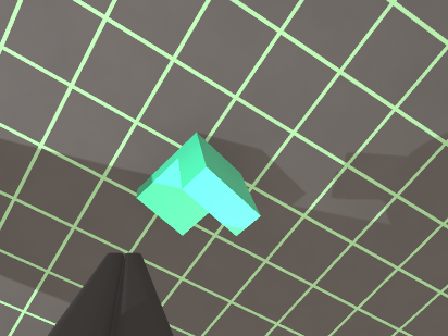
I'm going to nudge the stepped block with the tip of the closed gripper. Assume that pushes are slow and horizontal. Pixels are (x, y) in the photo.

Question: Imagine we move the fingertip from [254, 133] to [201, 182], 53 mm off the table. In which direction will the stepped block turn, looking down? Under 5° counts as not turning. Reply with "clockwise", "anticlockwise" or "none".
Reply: anticlockwise
